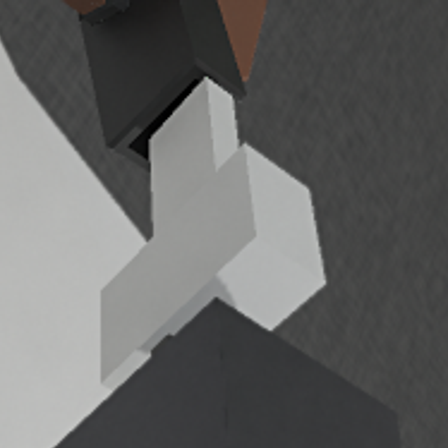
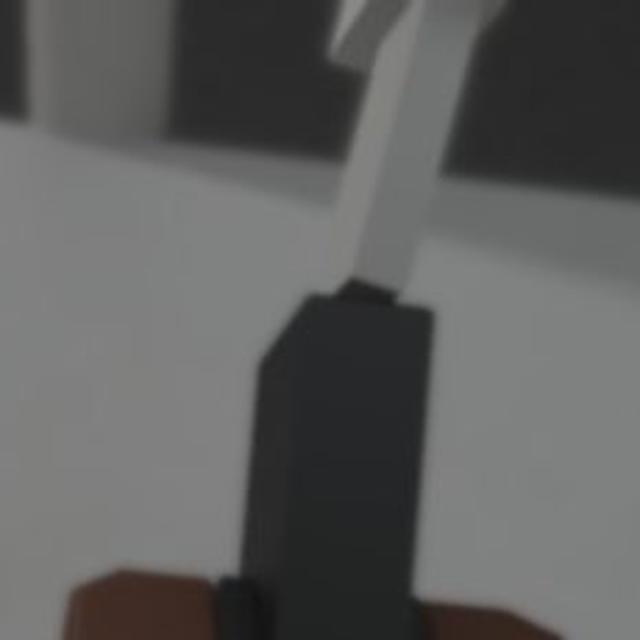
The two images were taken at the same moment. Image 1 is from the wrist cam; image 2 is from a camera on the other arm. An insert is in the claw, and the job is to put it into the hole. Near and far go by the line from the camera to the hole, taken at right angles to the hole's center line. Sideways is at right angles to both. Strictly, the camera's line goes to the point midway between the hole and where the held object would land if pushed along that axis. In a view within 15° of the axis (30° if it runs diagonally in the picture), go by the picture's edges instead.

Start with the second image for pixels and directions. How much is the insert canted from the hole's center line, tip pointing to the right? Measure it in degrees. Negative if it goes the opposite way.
-10
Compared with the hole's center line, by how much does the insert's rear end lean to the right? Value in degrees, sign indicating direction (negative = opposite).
10
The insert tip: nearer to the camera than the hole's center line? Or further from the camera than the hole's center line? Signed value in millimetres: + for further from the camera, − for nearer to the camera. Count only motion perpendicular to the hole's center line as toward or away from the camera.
-1.5
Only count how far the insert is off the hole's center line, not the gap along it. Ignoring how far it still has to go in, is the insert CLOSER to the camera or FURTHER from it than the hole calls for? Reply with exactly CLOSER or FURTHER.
CLOSER
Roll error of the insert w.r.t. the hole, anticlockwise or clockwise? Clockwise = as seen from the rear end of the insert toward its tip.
Anticlockwise
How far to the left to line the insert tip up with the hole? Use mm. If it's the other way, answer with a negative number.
0.5
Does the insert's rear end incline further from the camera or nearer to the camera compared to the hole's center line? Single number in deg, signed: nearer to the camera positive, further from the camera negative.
-3
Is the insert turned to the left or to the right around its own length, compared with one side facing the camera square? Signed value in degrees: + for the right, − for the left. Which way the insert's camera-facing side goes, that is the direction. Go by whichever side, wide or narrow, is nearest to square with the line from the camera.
14
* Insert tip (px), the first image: [190, 116]
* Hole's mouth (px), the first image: [176, 124]
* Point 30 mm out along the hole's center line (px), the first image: [245, 391]
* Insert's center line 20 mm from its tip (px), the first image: [201, 265]
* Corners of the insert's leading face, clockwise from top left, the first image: [206, 74], [232, 94], [174, 156], [149, 138]
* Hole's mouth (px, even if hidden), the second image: [341, 332]
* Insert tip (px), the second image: [352, 307]
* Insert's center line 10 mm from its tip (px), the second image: [401, 128]
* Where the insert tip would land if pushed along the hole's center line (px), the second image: [351, 322]
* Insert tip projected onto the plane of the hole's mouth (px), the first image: [188, 110]
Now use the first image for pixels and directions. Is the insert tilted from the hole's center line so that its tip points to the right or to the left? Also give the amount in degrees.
6° right
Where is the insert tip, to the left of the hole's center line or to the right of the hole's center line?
Right
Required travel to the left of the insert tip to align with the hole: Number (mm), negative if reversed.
1.3
